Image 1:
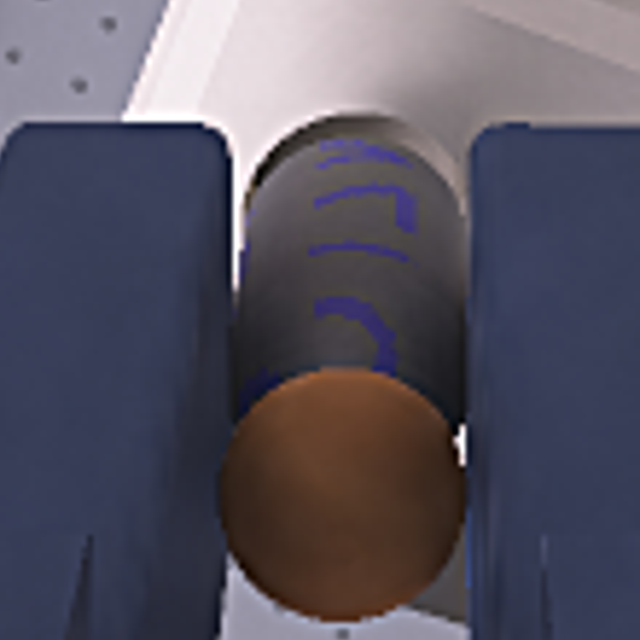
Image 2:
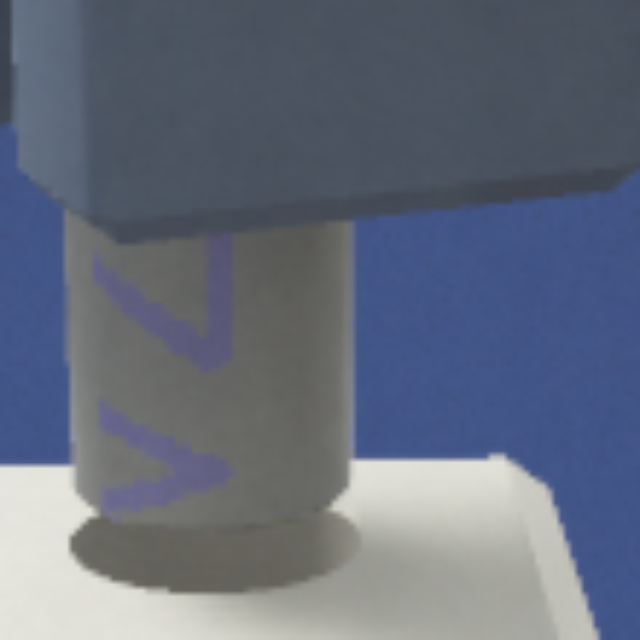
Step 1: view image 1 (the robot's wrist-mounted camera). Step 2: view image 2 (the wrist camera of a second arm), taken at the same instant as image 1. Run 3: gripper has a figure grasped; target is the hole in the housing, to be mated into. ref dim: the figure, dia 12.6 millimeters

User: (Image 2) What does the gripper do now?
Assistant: It's lined up and straight, so guide it straight in.
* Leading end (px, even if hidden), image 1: (355, 240)
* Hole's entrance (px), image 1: (358, 224)
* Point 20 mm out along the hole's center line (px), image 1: (351, 362)
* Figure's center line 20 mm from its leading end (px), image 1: (348, 381)
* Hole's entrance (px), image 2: (214, 540)
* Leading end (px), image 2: (211, 489)
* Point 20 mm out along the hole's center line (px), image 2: (206, 102)
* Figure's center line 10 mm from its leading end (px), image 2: (208, 274)
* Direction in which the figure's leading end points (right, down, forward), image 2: [0.02, 0.93, 0.37]
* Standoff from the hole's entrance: 2.4 mm
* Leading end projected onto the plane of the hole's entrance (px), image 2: (212, 539)
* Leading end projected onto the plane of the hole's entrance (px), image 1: (356, 225)
